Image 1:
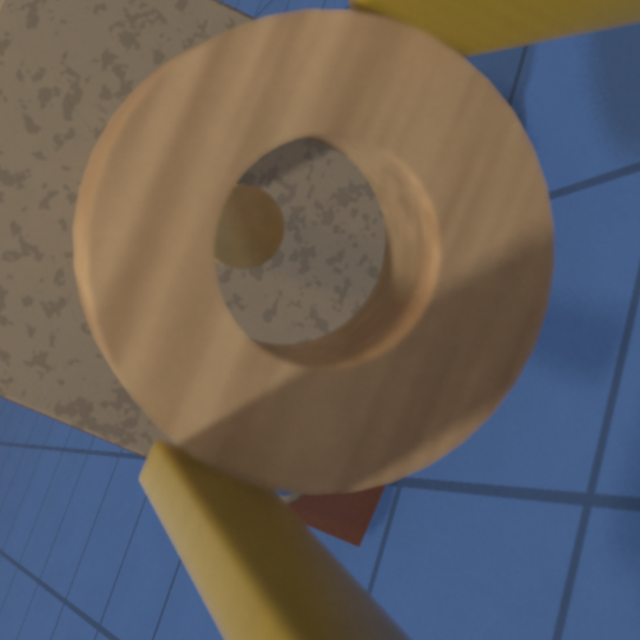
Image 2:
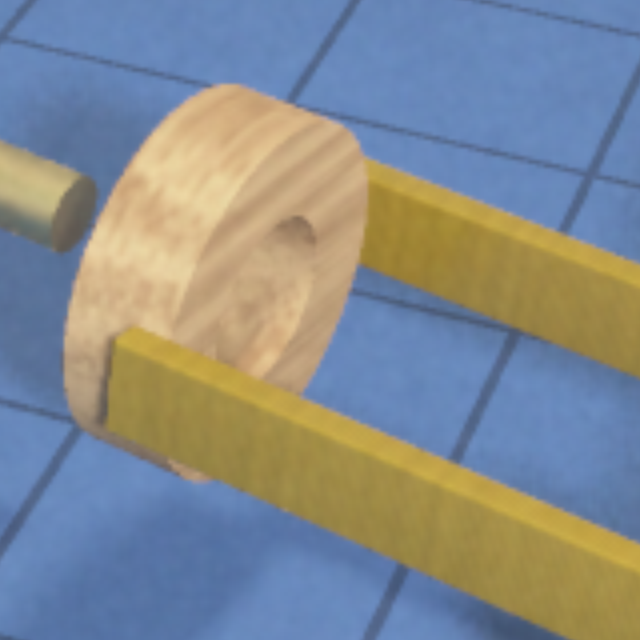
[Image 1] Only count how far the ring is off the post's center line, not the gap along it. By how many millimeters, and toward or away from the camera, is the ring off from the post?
1.0 mm away from the camera.
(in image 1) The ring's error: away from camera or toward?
Away from the camera.
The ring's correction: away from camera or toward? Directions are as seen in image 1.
Toward the camera.
